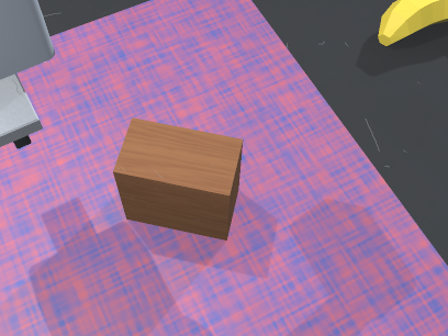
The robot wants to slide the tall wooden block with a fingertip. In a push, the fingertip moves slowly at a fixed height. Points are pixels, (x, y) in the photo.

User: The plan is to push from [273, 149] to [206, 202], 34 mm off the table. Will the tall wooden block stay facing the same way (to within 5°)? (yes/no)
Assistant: no
